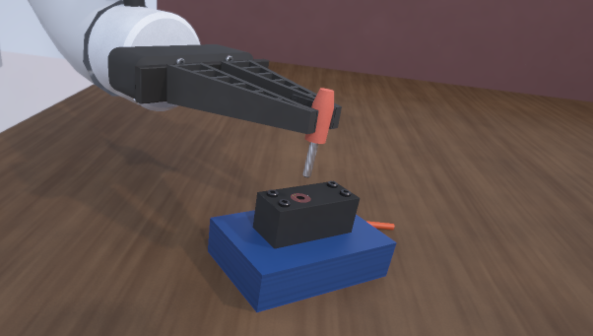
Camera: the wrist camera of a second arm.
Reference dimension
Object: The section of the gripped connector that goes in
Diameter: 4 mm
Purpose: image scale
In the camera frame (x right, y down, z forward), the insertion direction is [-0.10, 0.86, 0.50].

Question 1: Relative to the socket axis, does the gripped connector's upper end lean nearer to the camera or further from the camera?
Further

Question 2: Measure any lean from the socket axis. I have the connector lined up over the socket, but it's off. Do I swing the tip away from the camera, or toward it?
Away from the camera.

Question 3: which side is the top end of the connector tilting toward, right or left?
right

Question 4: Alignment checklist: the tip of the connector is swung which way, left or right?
left

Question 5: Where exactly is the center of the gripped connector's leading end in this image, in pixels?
(306, 176)

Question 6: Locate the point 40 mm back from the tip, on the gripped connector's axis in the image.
(326, 92)

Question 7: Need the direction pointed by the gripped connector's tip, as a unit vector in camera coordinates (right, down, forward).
[-0.15, 0.88, 0.45]

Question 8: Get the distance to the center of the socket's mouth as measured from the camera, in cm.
23.2 cm

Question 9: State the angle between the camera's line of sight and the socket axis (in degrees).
64.9°

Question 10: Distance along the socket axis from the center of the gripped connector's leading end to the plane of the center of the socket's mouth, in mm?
12 mm

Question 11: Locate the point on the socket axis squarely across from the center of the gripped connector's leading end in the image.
(304, 174)

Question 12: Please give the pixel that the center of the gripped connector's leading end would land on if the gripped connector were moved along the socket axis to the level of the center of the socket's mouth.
(302, 199)

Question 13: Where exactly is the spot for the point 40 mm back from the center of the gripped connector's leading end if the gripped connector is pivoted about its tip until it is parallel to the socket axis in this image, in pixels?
(321, 92)

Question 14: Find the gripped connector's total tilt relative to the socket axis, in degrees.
4.4°
